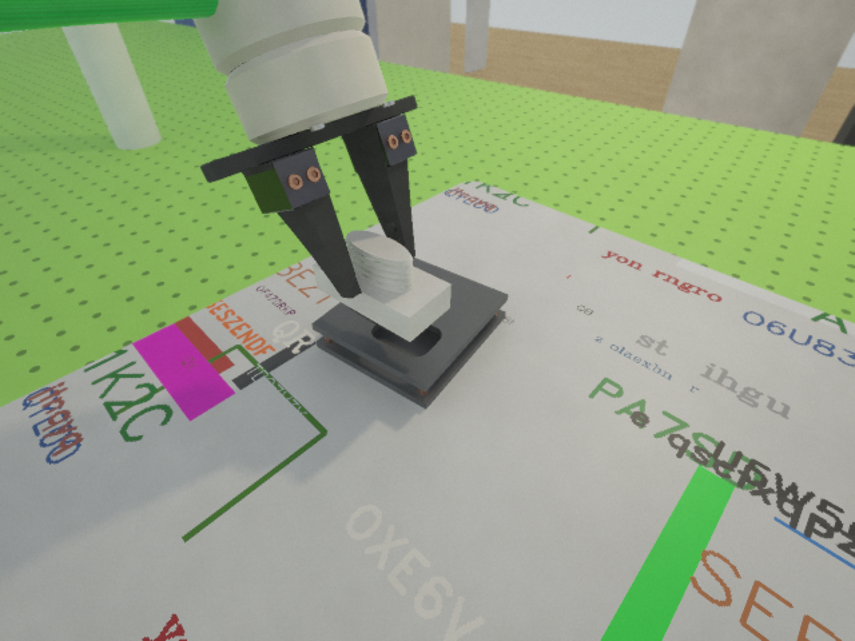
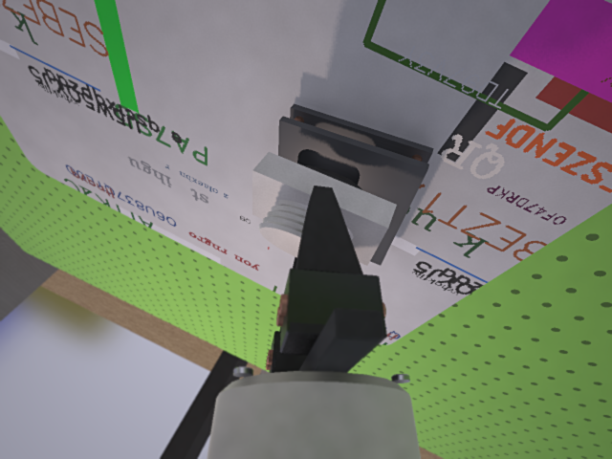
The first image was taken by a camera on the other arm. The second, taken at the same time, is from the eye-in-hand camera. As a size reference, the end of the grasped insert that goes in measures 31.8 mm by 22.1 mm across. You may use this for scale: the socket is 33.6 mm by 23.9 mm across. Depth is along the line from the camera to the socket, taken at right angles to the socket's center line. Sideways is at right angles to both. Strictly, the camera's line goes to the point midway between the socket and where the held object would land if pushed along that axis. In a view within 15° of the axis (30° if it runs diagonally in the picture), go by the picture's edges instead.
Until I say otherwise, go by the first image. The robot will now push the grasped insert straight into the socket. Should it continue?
Not yet. Turn the grasped insert 3 degrees counterclockwise, as seen from its back end. Move the grasped insert 10.7 mm right and 0.8 mm to the far side. Then slide it straight in.
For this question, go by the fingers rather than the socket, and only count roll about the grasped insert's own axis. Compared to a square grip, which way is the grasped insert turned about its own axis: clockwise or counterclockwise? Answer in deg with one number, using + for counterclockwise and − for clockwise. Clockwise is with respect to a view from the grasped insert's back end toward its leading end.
2
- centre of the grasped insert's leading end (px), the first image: (383, 318)
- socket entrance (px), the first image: (406, 332)
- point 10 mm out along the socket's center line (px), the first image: (405, 318)
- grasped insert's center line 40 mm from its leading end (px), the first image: (378, 249)
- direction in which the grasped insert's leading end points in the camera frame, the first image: [-0.01, 0.76, 0.65]
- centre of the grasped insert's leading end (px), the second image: (335, 182)
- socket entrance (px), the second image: (326, 174)
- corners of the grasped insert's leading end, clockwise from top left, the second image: (321, 167), (353, 180), (347, 196), (317, 184)
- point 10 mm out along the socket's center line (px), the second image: (319, 186)
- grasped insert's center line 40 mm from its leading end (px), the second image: (299, 243)
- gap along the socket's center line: 11.7 mm
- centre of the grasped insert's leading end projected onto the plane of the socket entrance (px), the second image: (342, 168)
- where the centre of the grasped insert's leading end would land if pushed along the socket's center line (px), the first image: (385, 335)
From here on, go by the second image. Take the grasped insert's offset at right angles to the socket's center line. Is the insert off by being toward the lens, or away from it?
Toward the lens, 9.2 mm.
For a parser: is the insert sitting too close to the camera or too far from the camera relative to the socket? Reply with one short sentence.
It is too close to the camera.
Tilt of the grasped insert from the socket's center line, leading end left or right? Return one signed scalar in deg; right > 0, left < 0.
1
